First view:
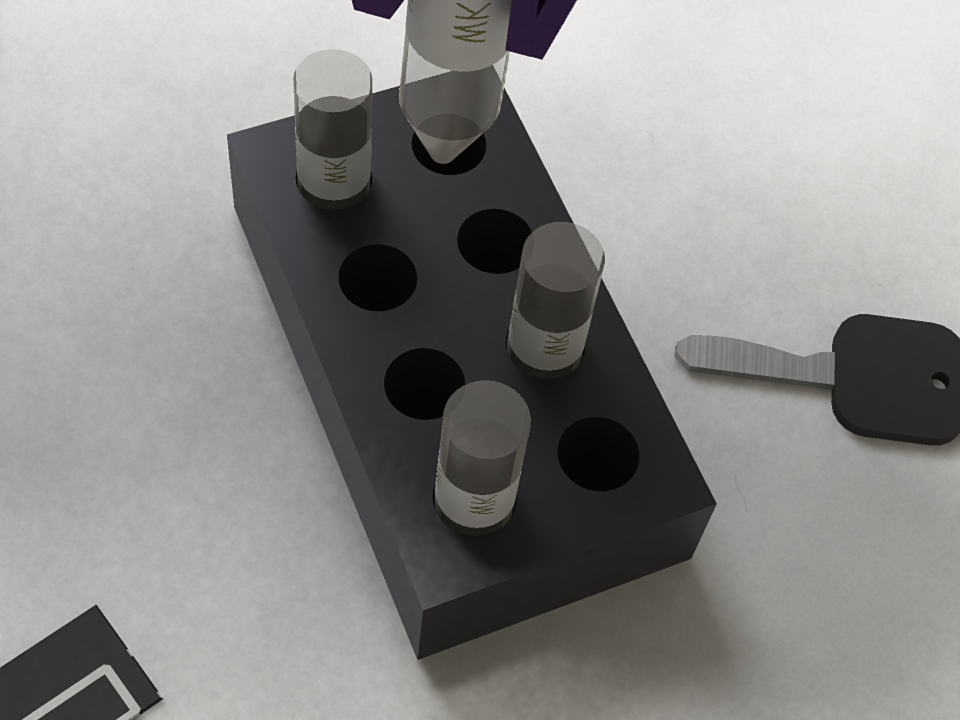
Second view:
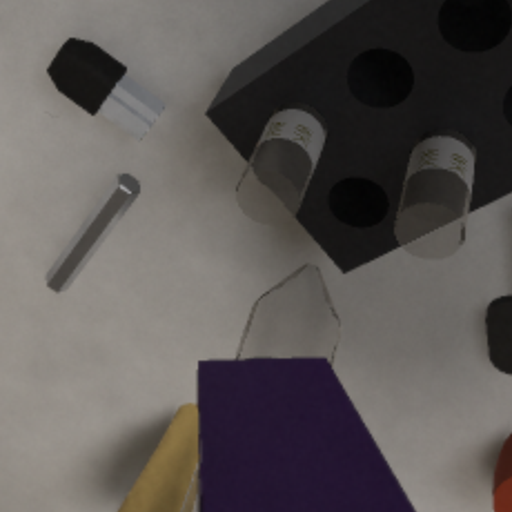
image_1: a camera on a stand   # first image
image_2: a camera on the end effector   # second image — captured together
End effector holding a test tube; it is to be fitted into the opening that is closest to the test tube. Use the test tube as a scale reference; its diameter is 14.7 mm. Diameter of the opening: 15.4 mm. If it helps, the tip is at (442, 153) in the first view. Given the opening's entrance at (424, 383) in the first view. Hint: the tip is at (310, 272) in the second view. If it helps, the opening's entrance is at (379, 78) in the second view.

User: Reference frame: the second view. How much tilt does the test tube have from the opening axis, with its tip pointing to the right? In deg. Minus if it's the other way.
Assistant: -1
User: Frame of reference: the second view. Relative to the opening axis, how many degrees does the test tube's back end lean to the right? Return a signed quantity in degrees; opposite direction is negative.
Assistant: 1
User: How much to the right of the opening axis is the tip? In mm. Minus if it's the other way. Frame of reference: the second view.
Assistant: -1.1
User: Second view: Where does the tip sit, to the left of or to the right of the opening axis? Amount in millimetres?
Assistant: left, 1.1 mm
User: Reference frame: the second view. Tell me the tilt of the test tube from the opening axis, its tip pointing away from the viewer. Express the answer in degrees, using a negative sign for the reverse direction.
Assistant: -1
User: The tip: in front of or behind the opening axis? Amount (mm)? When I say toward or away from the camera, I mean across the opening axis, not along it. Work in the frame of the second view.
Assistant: behind, 0.3 mm
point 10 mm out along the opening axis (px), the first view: (426, 358)
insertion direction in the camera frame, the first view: [-0.07, 0.48, 0.87]
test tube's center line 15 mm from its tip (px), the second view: (293, 331)
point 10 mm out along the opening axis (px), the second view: (373, 98)
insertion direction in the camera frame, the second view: [0.33, -0.54, 0.78]
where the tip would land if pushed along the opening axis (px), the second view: (374, 78)
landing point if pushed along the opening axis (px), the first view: (422, 388)
